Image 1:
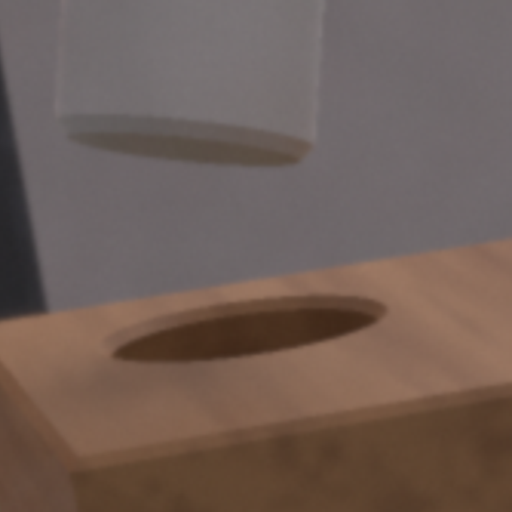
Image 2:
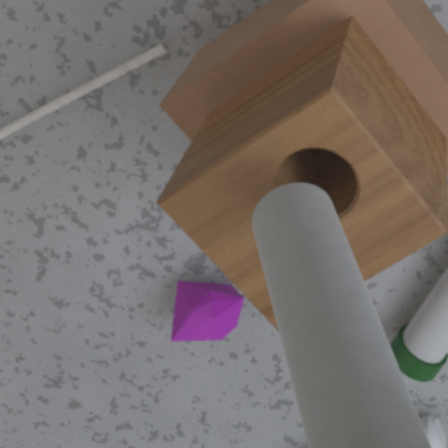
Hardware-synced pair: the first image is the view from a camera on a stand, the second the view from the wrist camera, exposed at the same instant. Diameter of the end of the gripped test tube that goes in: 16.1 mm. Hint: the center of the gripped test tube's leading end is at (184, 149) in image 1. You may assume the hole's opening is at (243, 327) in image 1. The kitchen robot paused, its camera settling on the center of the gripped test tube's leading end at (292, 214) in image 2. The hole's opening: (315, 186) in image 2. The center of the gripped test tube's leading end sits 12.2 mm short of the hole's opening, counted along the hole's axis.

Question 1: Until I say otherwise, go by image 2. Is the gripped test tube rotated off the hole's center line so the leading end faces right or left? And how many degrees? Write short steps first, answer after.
Leading end at (292, 214)
50 mm back along its center line: (355, 406)
If it were straight, that would be at (238, 397)
The difference has a component of 116.4 px right
At about 6.86 px/mm, that's 116.4 / 6.86 = 17.0 mm
Its back end leans asin(17.0 / 50) = 20° that way, so its leading end points left
Answer: left, 20°
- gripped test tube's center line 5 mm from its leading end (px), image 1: (189, 70)
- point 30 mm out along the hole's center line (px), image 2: (294, 269)
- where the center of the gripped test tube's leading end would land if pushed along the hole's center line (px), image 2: (301, 184)
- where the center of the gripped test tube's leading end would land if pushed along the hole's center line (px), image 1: (217, 338)
